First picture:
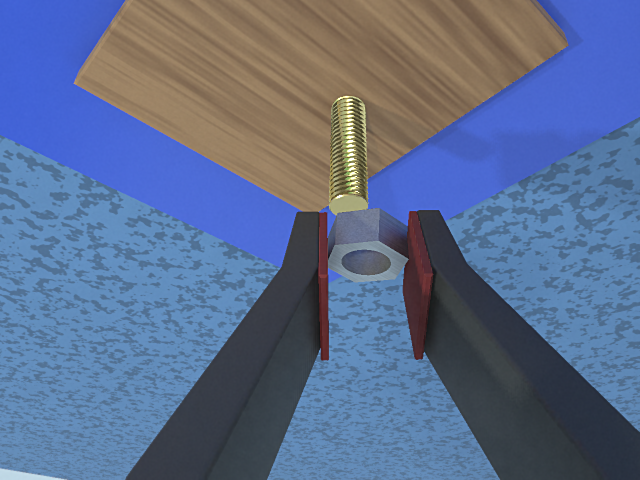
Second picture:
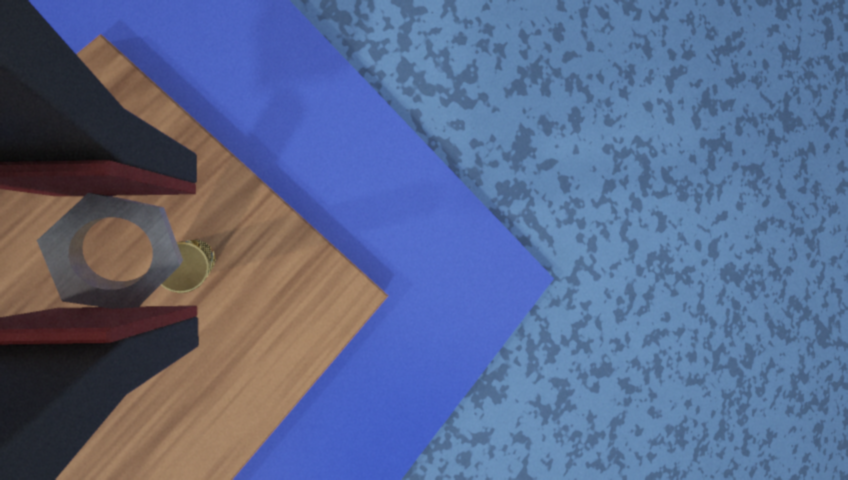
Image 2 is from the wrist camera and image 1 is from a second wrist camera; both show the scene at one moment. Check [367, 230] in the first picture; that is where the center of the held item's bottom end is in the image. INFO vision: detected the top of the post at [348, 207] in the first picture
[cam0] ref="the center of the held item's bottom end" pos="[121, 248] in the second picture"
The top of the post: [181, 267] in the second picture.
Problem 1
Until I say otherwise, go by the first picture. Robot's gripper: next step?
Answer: Swing the held item's back end 4° to the right, pivoting on its leading end. Shift the held item 4 mm to the left and 7 mm away from the viewer. Then slide it straight on.

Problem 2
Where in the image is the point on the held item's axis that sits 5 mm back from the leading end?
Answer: [366, 249]

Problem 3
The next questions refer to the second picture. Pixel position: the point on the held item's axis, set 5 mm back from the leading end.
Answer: [115, 251]

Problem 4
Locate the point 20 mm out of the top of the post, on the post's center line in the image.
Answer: [168, 275]

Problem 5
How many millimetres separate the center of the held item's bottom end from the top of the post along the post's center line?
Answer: 12 mm

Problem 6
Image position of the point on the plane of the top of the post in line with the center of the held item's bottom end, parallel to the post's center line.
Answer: [135, 246]

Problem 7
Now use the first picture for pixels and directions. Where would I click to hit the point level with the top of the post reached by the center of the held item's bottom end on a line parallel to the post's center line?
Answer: [366, 187]

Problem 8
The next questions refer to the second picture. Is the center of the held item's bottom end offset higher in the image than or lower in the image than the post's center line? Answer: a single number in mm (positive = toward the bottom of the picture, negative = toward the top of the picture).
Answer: -4

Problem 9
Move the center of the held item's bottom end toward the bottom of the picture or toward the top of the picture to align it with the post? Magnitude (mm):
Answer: 4 mm down
